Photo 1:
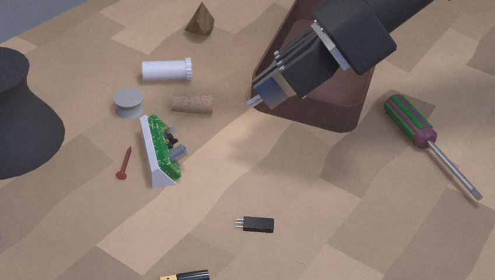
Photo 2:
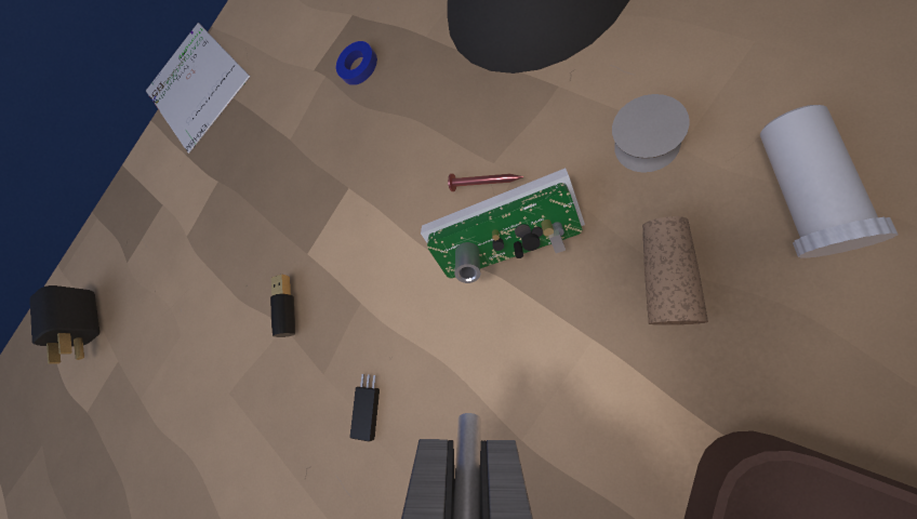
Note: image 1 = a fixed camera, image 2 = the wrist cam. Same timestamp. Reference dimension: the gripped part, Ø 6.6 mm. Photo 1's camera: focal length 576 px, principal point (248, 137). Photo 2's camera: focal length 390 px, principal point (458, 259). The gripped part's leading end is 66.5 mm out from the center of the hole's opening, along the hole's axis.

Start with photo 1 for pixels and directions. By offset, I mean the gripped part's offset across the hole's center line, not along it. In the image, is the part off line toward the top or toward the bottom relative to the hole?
Toward the top
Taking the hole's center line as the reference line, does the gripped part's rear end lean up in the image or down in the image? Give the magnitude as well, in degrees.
1 deg up
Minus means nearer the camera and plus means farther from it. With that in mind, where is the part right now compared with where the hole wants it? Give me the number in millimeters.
-1.0 mm
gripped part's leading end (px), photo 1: (249, 105)
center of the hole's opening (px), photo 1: (185, 148)
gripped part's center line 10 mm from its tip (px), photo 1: (259, 98)
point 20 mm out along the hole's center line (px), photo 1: (204, 136)
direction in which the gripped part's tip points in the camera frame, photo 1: [-0.83, 0.52, 0.20]
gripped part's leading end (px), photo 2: (469, 418)
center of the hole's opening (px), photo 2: (467, 273)
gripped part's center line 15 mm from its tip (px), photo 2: (467, 472)
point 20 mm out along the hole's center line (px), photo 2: (468, 308)
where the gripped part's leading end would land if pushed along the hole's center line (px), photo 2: (467, 268)
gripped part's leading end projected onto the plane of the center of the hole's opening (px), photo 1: (183, 146)
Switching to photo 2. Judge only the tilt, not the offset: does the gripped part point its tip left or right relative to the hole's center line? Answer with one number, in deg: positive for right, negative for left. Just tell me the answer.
+2
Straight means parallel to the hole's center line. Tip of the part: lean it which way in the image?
Left
